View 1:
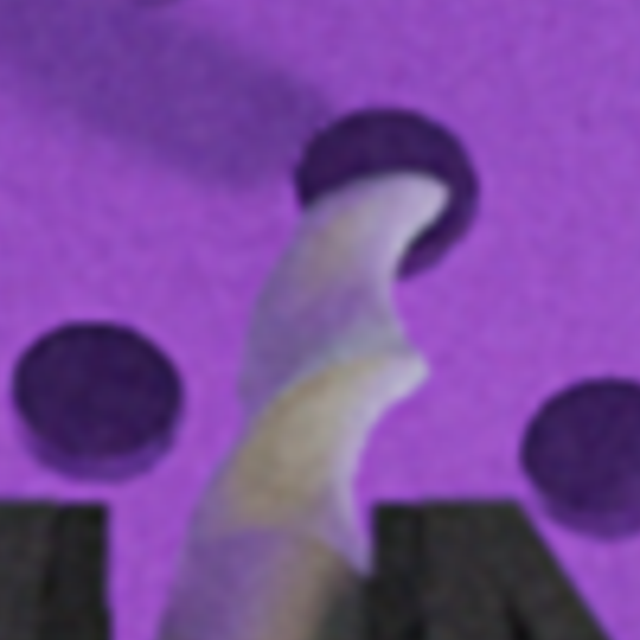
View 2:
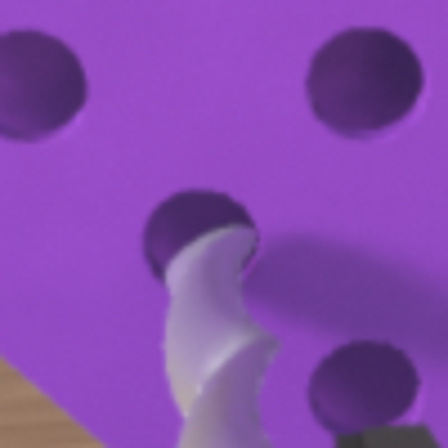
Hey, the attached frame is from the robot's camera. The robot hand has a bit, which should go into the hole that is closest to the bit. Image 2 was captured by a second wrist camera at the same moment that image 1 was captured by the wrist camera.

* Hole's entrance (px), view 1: [383, 193]
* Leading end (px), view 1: [366, 215]
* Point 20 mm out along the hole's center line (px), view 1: [393, 386]
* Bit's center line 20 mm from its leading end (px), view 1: [323, 404]
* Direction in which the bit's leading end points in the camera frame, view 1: [0.10, -0.30, 0.95]
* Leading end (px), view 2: [210, 257]
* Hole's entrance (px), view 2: [201, 244]
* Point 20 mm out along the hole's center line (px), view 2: [184, 358]
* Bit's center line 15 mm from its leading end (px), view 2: [222, 344]
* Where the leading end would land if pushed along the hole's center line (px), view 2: [212, 243]
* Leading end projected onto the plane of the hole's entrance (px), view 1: [365, 192]
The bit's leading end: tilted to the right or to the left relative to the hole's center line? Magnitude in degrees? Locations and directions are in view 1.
6 degrees right
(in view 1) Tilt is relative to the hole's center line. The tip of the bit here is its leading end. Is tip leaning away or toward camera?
away
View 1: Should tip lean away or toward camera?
toward
